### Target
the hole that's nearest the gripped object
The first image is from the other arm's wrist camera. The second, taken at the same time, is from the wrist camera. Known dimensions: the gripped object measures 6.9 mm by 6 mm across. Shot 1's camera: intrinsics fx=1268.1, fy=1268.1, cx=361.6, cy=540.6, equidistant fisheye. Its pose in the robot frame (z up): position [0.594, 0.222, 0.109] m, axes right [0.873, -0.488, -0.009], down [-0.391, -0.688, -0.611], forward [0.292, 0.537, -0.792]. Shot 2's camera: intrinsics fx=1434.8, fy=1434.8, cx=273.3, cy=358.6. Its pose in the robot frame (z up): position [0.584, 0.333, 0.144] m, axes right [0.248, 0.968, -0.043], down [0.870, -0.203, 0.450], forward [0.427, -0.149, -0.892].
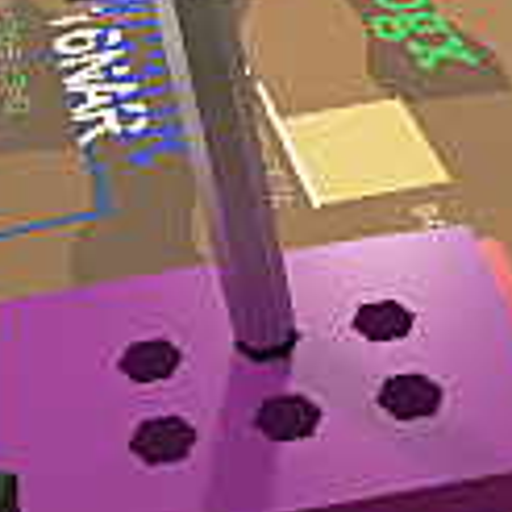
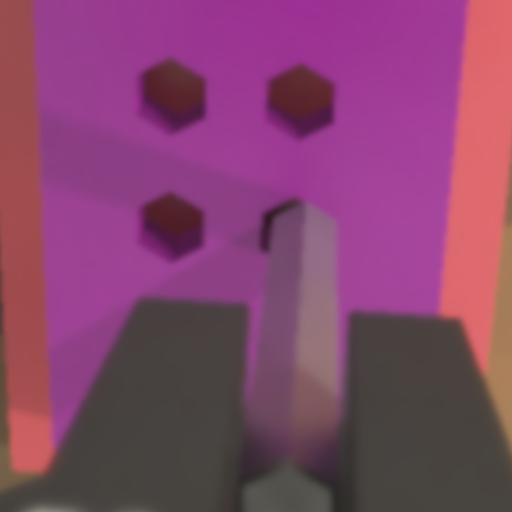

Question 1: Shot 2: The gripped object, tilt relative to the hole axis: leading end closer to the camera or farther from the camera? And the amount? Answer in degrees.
5° farther

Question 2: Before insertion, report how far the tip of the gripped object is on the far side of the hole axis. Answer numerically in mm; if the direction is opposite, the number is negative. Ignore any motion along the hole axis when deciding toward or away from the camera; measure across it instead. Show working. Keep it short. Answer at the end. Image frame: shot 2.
Shot 2: leading end at (304, 235), hole at (294, 233)
Shot 1: leading end at (265, 331), hole at (267, 339)
Let g be the gap along the axis, d the offset away from shot 2's camera, and s the offset to the right in shot 2
s ≈ 1.0 mm
In shot 2 it looks 0.1 mm out along the axis: 0.37 g + 0.93 d - 0.01 s = 0.1
In shot 1 it looks 1.0 mm out along the axis: 0.73 g + 0.06 d + 0.68 s = 1.0
Solving: g = 0.4 mm, d = -0.1 mm
Answer: -0.1
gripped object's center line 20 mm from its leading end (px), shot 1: (234, 189)
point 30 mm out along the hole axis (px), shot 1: (248, 112)
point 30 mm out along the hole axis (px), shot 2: (282, 374)
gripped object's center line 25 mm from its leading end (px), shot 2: (298, 321)
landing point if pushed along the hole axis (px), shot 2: (304, 233)
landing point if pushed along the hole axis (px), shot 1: (265, 334)

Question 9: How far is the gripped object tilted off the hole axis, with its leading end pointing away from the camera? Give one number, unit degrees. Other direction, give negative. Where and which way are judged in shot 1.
1
